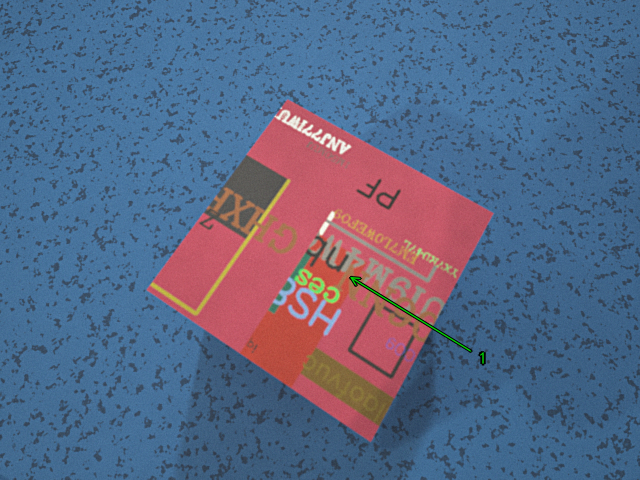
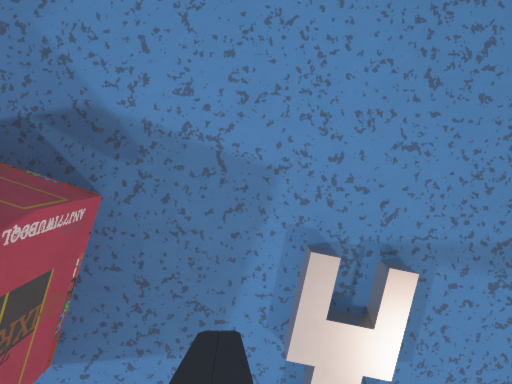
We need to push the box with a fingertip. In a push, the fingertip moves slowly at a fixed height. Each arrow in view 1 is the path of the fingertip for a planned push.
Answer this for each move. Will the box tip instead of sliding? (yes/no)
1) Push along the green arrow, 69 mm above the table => no
